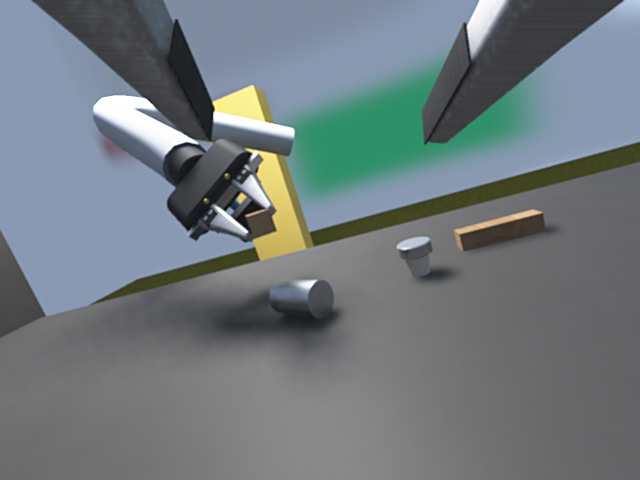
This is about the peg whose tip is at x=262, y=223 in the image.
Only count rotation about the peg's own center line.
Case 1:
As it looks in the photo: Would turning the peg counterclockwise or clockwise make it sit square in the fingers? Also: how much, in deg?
counterclockwise, 32°
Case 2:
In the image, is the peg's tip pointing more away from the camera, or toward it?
toward
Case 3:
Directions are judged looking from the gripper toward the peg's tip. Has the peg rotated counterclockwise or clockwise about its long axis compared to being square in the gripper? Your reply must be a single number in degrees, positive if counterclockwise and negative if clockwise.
32
